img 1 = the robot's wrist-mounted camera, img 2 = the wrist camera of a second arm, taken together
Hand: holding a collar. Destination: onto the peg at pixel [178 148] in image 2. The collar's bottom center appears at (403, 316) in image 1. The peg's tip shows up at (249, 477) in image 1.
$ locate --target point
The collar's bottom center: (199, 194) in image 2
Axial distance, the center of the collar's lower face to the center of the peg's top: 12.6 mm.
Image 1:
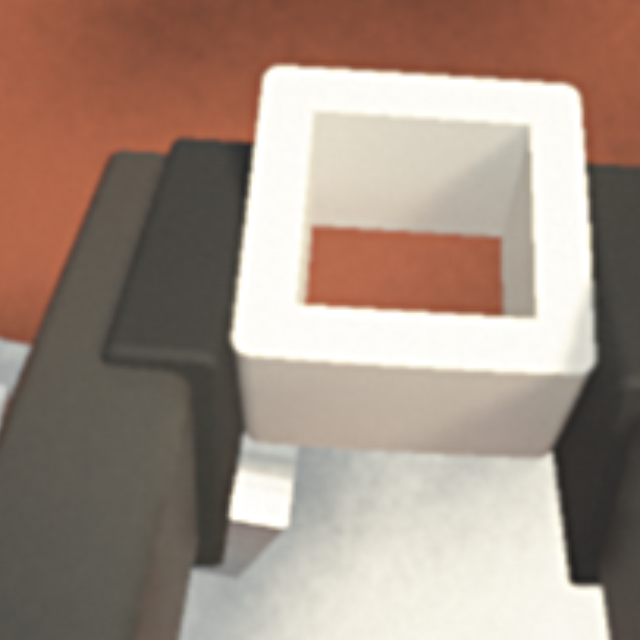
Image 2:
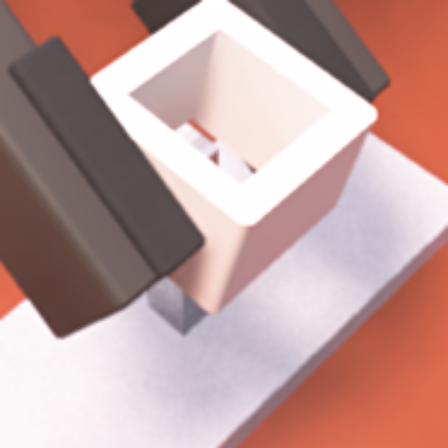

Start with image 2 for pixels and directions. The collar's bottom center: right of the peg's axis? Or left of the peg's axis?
Right
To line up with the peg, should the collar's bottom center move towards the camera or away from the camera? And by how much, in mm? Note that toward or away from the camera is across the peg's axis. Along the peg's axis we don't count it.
17.1 mm away
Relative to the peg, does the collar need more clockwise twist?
Yes.
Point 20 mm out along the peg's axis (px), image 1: (279, 427)
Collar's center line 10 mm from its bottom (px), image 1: (412, 260)
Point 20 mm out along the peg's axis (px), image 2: (175, 54)
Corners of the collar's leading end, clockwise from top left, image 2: (56, 184), (188, 87), (340, 203), (213, 318)
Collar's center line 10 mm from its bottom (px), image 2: (216, 143)
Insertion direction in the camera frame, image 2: [0.07, 0.67, 0.74]
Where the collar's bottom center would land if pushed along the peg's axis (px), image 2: (200, 250)
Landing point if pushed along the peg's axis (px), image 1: (374, 358)
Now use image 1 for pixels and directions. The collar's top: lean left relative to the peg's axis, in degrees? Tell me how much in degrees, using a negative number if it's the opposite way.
+9
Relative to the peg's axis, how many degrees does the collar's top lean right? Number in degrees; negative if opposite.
-9
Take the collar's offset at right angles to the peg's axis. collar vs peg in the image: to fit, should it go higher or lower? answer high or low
low
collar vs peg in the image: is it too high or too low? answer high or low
high
